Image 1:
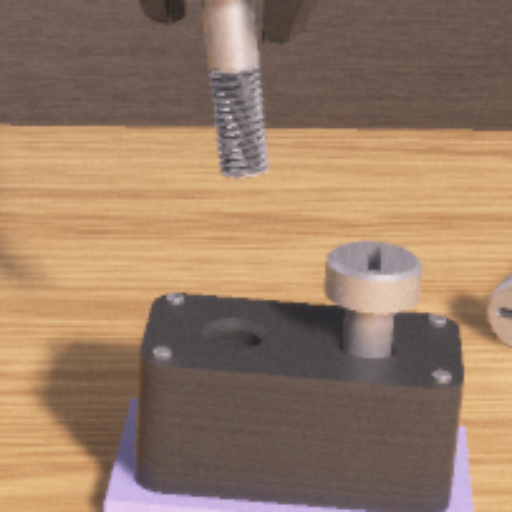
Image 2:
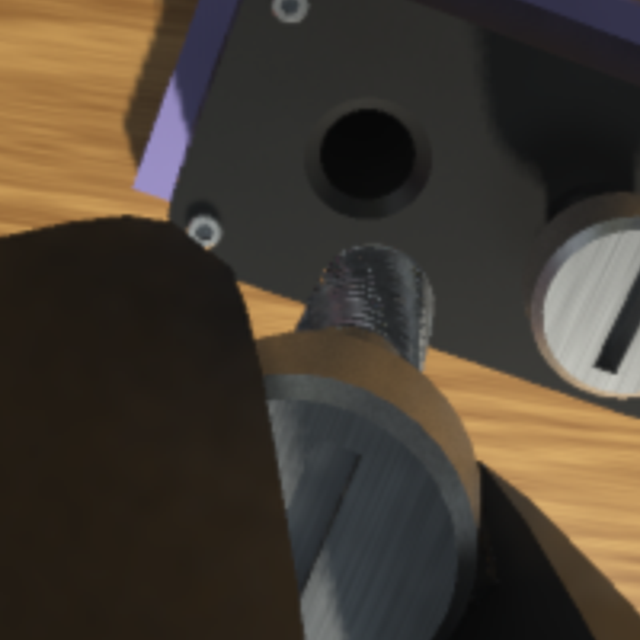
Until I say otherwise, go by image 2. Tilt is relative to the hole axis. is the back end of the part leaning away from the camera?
no
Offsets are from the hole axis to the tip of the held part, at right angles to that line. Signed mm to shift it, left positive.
-1 mm
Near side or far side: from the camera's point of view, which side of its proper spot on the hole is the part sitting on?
Far side
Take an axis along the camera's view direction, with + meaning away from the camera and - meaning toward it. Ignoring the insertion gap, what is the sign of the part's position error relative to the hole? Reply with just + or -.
+
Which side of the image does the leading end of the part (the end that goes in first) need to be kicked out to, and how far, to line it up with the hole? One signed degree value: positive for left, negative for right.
7°
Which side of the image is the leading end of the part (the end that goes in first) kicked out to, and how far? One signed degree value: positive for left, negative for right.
-7°
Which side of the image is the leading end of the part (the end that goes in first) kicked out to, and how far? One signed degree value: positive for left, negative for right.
-7°
